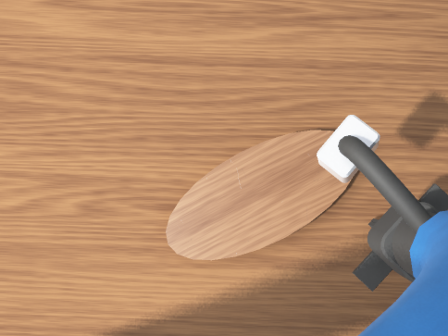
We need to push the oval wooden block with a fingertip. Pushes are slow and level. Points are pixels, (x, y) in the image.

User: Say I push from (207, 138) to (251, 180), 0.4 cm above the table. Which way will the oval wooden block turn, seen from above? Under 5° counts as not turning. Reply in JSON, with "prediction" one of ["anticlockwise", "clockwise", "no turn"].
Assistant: {"prediction": "no turn"}
